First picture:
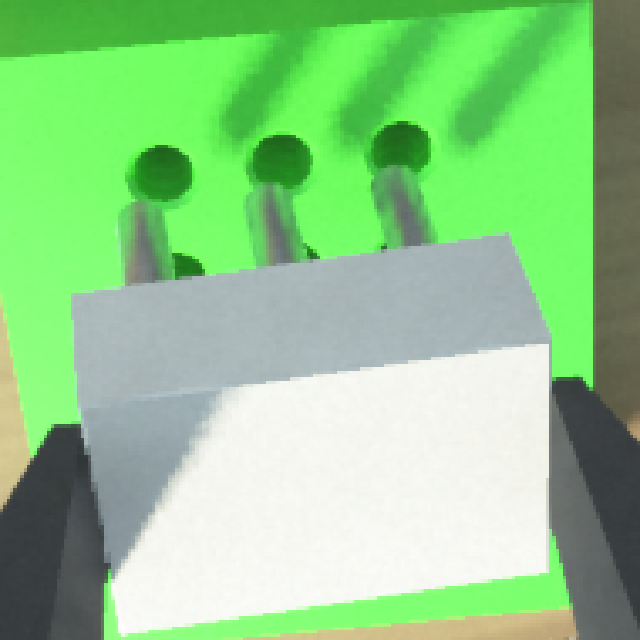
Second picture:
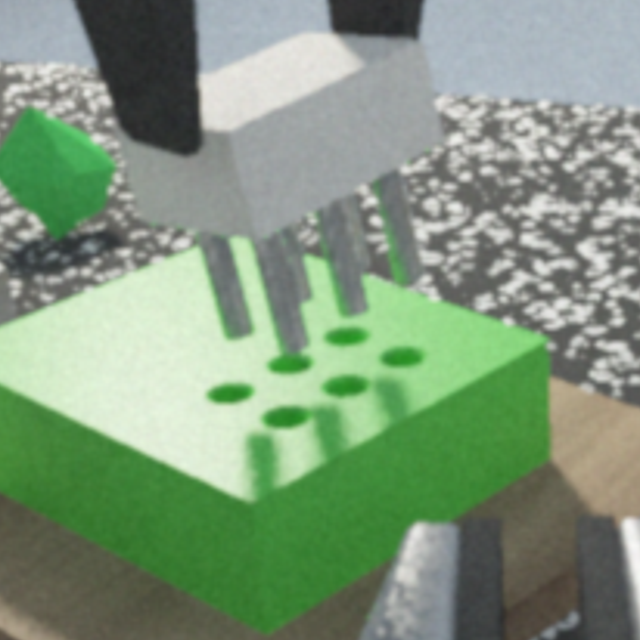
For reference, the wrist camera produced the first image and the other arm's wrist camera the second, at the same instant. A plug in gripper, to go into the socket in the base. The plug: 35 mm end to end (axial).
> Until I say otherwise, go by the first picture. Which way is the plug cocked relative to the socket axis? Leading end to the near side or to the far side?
Near side

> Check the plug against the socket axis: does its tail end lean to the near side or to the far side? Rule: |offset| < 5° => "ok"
Far side

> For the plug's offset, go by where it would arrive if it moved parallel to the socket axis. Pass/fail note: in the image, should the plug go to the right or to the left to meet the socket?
To the right

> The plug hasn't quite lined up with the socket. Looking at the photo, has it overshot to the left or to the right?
It has overshot to the left.

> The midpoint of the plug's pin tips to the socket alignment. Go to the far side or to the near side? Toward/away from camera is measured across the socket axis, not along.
Far side

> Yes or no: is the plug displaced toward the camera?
Yes
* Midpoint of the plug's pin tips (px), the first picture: (273, 257)
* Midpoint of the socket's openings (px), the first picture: (287, 218)
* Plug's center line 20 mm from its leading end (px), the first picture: (301, 382)
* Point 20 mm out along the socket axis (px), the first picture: (295, 311)
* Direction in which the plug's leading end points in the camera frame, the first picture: [-0.12, -0.60, 0.79]
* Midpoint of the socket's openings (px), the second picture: (317, 374)
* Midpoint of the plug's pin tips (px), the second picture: (326, 305)
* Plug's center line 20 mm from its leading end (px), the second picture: (294, 179)
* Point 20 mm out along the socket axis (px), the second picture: (306, 252)
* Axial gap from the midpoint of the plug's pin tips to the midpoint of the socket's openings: 11.3 mm
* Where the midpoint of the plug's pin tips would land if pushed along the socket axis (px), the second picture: (332, 373)
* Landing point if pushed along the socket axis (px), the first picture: (270, 208)
